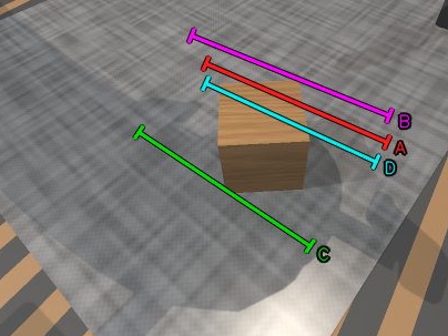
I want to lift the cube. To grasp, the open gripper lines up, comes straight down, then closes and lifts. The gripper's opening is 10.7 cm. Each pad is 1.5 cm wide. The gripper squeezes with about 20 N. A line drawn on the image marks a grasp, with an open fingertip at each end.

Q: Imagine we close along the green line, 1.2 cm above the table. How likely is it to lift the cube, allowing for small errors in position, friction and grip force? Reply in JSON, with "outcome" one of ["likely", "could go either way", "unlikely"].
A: {"outcome": "unlikely"}
